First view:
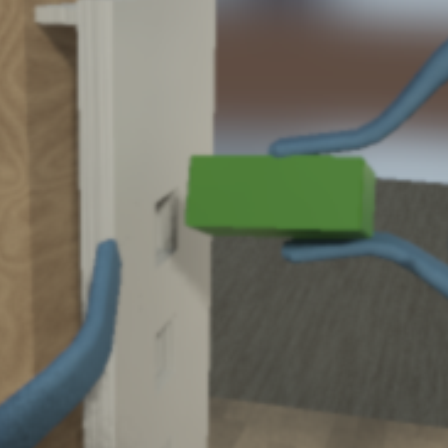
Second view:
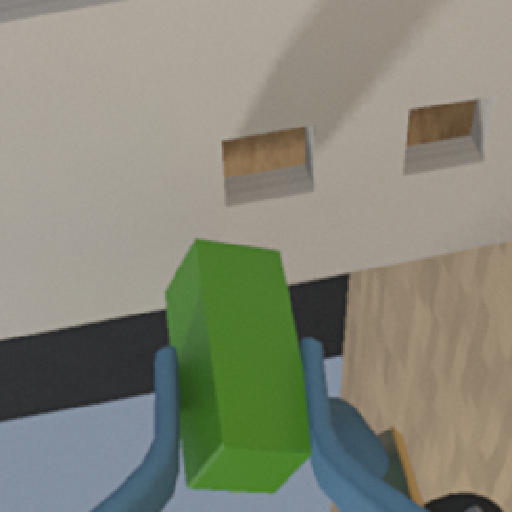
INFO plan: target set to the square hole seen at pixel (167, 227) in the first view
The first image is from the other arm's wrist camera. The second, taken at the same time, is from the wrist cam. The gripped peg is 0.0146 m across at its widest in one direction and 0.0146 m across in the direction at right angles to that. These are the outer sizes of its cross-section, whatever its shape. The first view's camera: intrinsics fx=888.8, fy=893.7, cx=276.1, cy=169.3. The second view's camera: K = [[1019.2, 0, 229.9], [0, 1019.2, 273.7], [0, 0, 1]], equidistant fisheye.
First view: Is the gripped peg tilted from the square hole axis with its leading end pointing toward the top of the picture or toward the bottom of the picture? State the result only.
Down
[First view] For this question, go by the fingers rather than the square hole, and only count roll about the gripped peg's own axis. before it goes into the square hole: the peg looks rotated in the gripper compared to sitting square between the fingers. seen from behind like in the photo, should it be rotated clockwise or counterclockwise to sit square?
counterclockwise
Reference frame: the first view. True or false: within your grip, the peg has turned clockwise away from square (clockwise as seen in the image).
True
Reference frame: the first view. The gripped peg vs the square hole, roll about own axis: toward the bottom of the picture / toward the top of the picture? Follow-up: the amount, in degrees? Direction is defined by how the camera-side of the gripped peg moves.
Up, 24°
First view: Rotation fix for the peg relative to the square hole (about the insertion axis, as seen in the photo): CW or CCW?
CCW
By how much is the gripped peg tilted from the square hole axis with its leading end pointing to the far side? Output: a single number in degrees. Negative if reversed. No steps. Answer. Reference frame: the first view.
+5
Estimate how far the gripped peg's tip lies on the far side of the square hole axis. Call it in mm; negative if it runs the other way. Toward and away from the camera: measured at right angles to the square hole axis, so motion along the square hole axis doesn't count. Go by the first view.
-13.3
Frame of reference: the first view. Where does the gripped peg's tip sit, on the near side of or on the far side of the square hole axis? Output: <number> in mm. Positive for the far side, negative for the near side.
-13.3
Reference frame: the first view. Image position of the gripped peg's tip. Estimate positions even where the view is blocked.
[198, 196]
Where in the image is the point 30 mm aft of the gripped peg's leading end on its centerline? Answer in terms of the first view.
[337, 198]
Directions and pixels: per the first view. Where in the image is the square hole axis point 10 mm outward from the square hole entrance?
[209, 231]
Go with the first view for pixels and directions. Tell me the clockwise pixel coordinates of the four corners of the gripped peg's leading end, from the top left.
[189, 157], [211, 171], [206, 232], [184, 223]
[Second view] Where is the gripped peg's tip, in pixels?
[221, 269]
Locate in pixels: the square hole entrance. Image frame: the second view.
[270, 166]
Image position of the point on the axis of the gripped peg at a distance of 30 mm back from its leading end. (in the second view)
[245, 432]
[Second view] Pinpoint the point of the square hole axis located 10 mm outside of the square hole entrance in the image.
[284, 210]
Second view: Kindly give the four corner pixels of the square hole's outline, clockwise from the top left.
[221, 140], [316, 124], [314, 191], [226, 207]
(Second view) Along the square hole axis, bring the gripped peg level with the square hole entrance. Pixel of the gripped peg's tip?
[208, 222]
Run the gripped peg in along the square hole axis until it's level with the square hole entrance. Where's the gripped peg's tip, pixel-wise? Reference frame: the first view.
[151, 192]
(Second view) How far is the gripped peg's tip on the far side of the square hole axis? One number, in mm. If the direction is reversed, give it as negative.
+8.7
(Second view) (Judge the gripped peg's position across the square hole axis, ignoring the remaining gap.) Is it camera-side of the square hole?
No.
